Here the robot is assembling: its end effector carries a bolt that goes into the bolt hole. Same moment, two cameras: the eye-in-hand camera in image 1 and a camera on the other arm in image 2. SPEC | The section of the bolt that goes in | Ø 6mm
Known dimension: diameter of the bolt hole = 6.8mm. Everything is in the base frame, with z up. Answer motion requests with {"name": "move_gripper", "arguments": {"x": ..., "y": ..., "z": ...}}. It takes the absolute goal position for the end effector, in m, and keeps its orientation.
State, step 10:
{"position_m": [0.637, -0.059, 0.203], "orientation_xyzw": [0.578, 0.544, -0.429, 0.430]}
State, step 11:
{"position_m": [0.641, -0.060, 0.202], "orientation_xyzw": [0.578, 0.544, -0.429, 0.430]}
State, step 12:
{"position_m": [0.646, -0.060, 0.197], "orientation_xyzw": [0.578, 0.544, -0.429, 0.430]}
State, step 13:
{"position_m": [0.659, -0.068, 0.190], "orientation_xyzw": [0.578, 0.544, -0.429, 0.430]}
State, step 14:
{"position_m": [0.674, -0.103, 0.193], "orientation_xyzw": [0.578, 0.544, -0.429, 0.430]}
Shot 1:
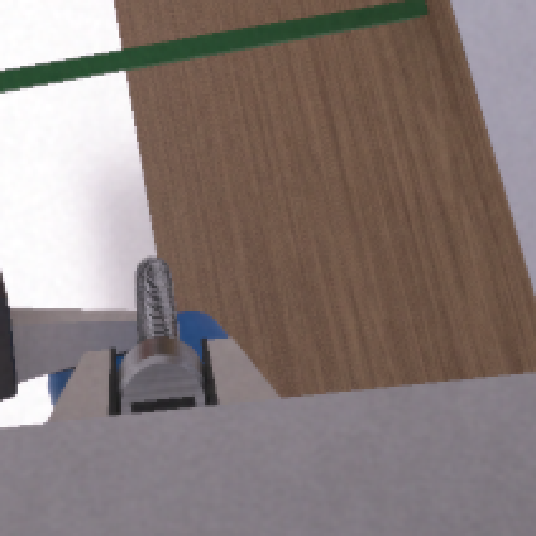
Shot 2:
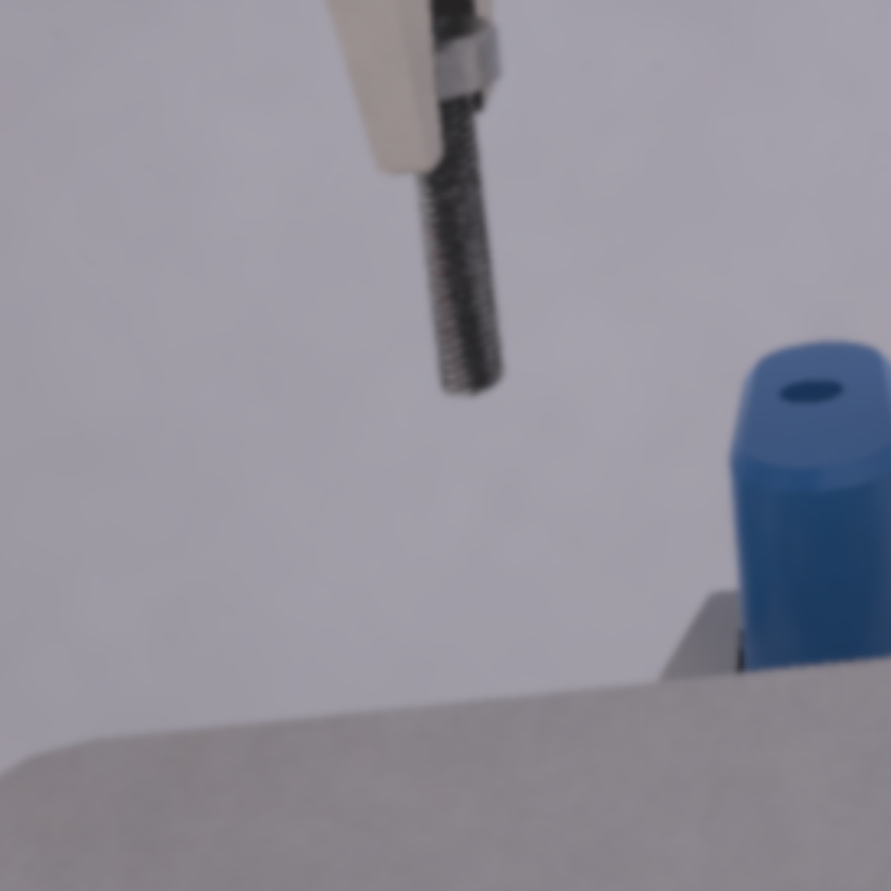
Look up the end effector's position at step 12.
[0.646, -0.060, 0.197]
